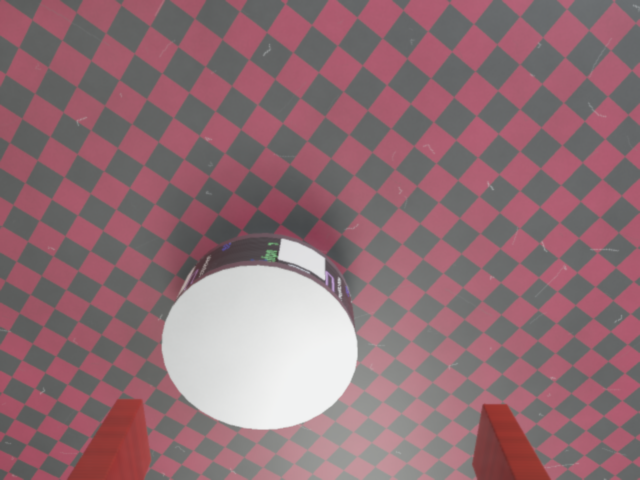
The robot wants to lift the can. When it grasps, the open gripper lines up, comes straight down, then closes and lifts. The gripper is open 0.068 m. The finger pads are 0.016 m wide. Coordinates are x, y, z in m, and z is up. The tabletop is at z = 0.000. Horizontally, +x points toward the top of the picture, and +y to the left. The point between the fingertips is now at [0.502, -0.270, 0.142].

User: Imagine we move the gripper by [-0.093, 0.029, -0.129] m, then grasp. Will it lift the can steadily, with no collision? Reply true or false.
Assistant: false

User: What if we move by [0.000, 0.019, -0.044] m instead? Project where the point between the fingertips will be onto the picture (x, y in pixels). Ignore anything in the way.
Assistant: [245, 319]

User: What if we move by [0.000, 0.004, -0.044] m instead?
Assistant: [301, 320]

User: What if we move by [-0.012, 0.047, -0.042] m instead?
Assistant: [152, 359]

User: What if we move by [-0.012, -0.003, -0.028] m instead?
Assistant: [323, 389]

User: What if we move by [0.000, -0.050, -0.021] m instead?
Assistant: [519, 369]

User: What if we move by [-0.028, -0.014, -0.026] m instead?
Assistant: [364, 440]

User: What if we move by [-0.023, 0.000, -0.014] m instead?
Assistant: [313, 464]

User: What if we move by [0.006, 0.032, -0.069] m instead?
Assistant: [216, 263]
